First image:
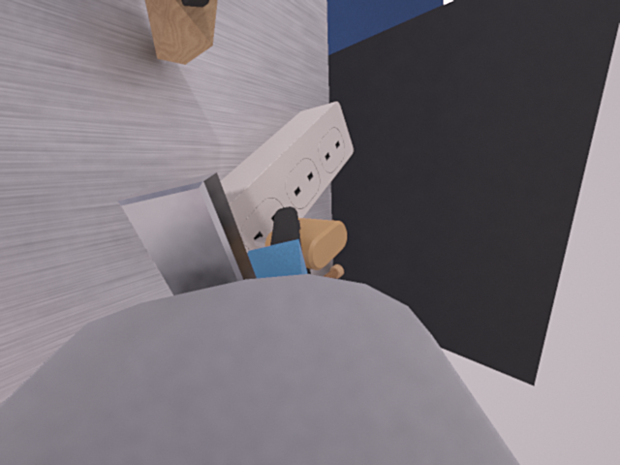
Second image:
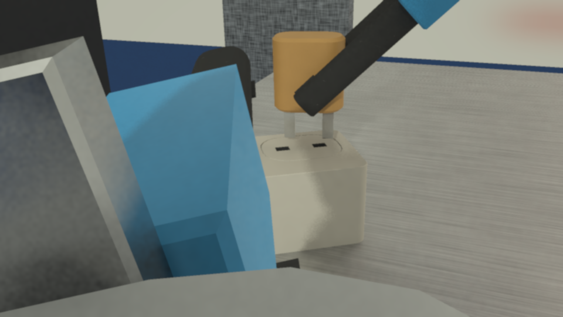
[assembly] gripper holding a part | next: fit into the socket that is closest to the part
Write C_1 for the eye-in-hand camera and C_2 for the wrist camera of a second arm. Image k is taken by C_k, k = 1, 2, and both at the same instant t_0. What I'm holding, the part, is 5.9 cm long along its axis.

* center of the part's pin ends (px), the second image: (308, 137)
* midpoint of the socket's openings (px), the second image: (301, 146)
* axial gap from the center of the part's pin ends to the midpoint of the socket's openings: 4.8 mm
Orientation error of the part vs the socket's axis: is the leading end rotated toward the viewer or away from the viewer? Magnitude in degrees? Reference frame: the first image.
away, 1 degree
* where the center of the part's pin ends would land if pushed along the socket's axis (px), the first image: (264, 233)
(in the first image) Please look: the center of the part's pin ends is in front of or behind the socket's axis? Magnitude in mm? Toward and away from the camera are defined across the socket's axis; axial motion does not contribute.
in front, 1.3 mm
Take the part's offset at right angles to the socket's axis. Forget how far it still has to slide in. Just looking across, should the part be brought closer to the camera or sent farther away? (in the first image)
farther away
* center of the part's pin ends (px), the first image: (268, 234)
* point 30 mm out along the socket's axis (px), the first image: (294, 232)
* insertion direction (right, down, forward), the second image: [0.02, 0.92, 0.40]
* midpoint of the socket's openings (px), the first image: (267, 226)
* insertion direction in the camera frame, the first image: [-0.75, -0.12, 0.64]
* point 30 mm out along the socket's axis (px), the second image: (300, 97)
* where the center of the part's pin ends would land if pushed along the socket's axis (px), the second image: (308, 144)
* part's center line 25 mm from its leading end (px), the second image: (308, 96)
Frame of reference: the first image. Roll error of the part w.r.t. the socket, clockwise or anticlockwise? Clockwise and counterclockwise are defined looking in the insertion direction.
clockwise
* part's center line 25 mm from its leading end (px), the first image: (291, 238)
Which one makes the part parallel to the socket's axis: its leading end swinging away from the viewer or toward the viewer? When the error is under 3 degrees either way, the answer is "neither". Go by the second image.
neither
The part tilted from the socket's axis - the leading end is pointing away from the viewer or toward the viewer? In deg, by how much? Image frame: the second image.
away, 2 degrees
